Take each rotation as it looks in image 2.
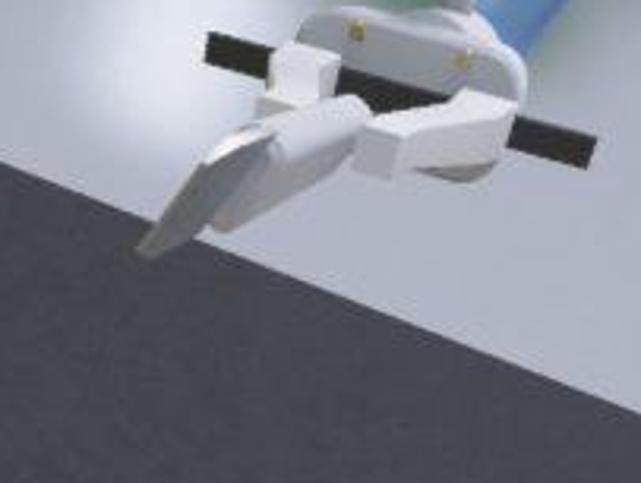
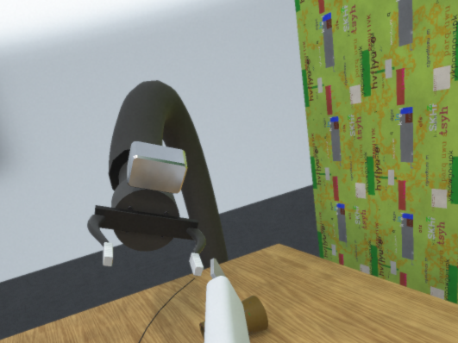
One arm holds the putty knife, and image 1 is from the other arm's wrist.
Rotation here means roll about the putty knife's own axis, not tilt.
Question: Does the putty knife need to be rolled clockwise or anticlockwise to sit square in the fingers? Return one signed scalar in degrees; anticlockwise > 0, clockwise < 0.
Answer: -28
